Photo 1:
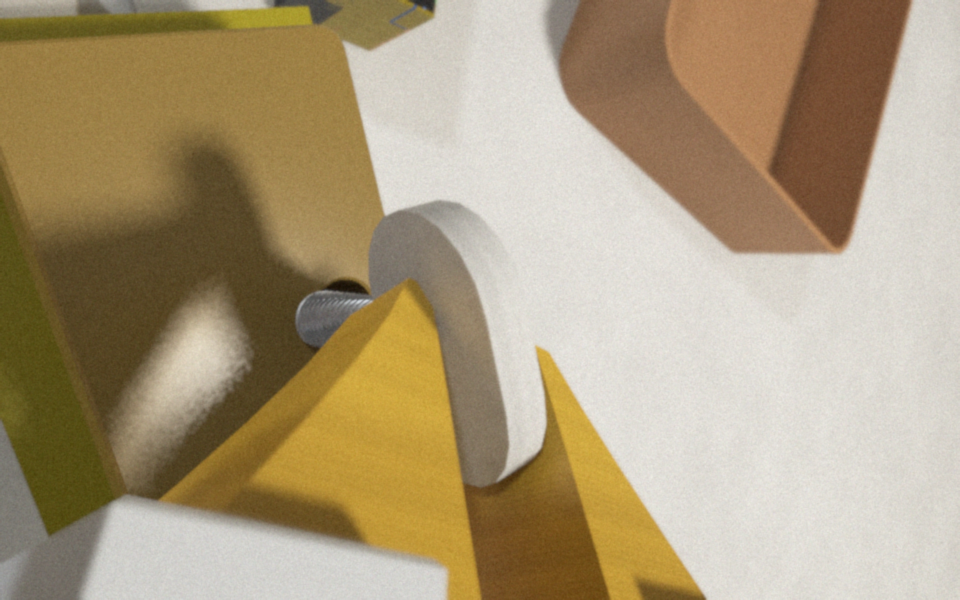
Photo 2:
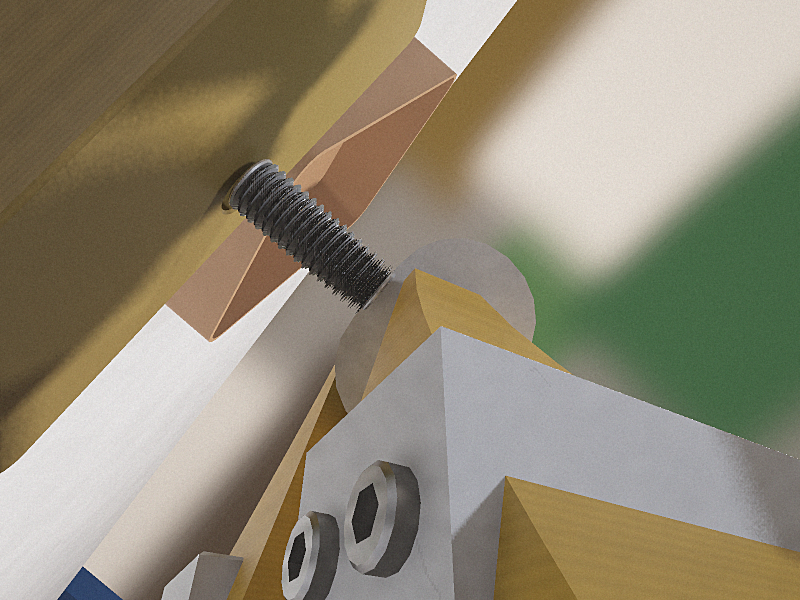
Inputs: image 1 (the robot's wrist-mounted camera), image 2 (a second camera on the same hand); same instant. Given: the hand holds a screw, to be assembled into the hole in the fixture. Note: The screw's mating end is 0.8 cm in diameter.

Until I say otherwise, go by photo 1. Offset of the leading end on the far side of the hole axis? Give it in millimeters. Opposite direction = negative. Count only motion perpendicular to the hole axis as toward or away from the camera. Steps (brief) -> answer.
Photo 1: leading end at (321, 318), hole at (346, 309)
Photo 2: leading end at (249, 181), hole at (246, 187)
Let g be the gap along the axis, d the offset away from photo 1's camera, and s the offset downward in photo 1
s ≈ 1.8 mm
In photo 1 it looks -3.1 mm out along the axis: 0.44 g + 0.9 d - 0.02 s = -3.1
In photo 2 it looks -0.2 mm out along the axis: 0.95 g + 0.25 d - 0.17 s = -0.2
Solving: g = 1.2 mm, d = -4.0 mm
Final answer: -4.0
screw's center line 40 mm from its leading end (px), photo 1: (511, 356)
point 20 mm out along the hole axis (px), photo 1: (422, 322)
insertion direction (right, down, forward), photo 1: [-0.61, -0.06, 0.79]
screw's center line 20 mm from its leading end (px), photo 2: (369, 285)
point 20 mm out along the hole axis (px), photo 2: (359, 285)
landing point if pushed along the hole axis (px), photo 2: (242, 175)
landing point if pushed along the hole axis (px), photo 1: (318, 317)

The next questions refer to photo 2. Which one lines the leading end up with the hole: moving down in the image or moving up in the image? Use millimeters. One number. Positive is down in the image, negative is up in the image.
0.7

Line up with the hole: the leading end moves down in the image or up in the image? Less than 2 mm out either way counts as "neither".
neither
